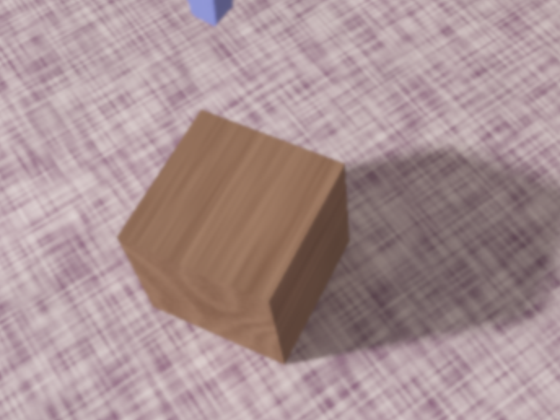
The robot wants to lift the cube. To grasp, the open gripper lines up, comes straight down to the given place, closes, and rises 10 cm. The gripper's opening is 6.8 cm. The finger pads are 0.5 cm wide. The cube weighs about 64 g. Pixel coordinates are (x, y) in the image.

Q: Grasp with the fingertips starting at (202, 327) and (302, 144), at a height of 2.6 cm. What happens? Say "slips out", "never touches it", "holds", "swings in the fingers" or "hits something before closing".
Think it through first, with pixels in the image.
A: Way in: clear.
The fingers overlap it by 2.2 cm from their tips.
Width at the pads: 4.6 cm
Once gripped, the pads press on it head-on.
Weight: about 64 g
Center of mass: (243, 239), 0.3 cm horizontally from the middle of where it's gripped
The pads can hold that.
Answer: holds
